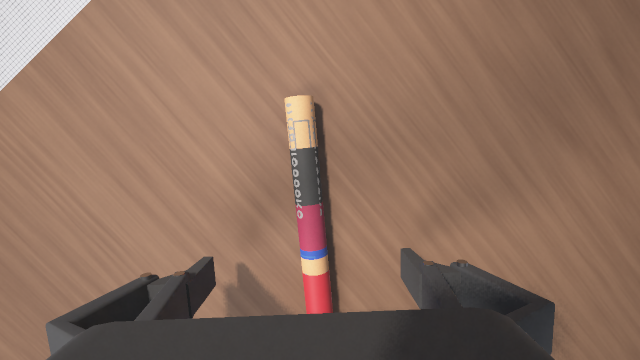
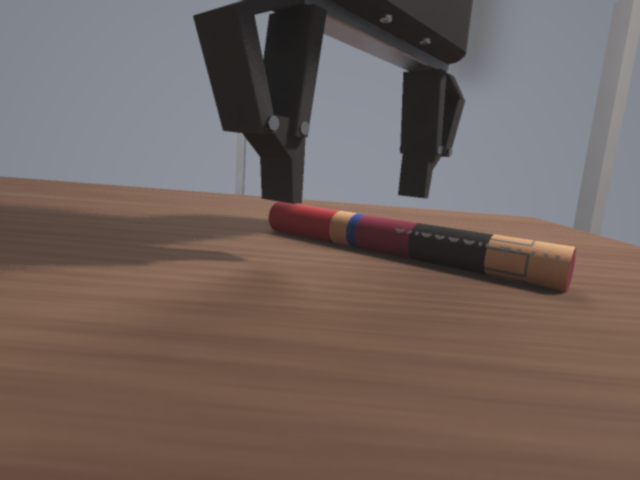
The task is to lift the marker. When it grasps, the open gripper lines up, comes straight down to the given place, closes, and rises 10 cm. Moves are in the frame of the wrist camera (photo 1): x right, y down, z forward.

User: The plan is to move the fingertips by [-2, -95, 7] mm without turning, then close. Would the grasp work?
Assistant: Yes.

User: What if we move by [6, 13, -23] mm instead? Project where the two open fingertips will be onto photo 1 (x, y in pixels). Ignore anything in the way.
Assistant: [208, 315] and [426, 306]

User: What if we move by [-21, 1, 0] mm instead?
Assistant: [175, 272] and [361, 264]
